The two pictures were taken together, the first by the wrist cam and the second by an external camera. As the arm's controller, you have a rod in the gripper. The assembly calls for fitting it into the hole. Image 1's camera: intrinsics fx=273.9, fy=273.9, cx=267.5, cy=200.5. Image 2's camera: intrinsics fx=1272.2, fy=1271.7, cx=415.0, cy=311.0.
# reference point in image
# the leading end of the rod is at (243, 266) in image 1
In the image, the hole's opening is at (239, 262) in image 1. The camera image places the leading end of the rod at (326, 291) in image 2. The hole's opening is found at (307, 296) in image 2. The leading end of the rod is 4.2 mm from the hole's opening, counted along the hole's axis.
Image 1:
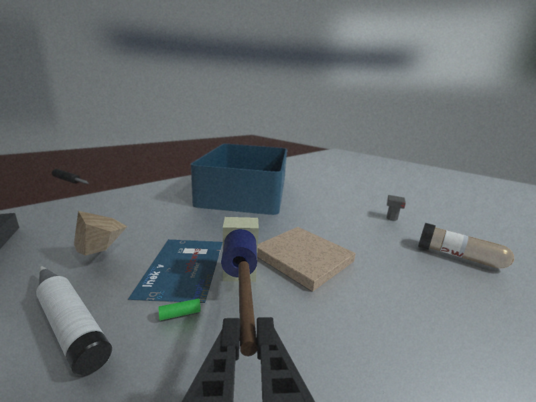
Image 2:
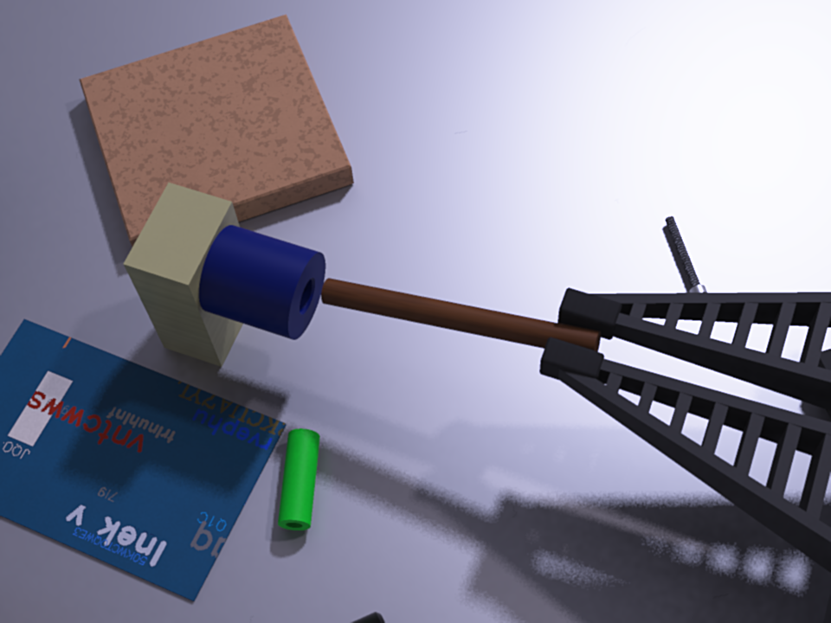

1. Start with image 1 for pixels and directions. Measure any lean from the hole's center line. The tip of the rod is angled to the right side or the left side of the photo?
It is angled to the left side.
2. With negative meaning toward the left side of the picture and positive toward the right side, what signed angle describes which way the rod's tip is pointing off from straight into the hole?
-2°
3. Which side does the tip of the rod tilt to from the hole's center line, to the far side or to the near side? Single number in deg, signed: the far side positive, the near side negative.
8
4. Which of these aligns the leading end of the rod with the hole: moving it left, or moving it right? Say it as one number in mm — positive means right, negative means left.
-3.1
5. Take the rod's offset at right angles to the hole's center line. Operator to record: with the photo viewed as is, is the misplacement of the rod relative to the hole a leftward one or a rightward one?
Rightward
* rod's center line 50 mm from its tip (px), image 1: (246, 313)
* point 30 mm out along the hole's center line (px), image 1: (237, 292)
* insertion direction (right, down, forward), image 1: [-0.06, -0.36, 0.93]
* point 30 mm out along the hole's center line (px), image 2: (414, 330)
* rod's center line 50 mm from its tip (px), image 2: (509, 327)
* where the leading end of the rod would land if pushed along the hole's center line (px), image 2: (311, 286)
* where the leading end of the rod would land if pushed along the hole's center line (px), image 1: (243, 262)
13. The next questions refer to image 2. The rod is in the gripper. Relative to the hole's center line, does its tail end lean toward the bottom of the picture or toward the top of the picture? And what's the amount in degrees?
up, 6°
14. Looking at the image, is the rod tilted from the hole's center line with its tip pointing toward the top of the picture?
no
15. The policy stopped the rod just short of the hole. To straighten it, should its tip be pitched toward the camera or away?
Its tip should be pitched toward the camera.
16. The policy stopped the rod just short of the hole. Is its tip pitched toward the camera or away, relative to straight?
Its tip is pitched away from the camera.
